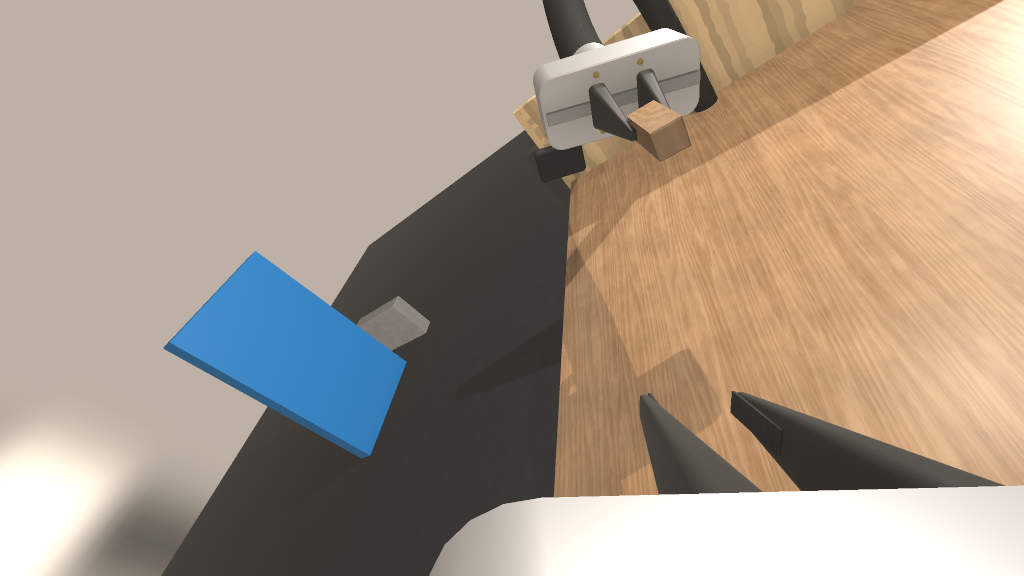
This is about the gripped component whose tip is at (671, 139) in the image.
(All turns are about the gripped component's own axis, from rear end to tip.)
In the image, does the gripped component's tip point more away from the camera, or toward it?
Toward
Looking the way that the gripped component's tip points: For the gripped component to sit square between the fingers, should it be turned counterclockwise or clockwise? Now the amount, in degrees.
Counterclockwise, 15°
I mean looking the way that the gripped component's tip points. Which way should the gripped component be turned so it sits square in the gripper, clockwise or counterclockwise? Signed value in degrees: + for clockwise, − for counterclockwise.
-15
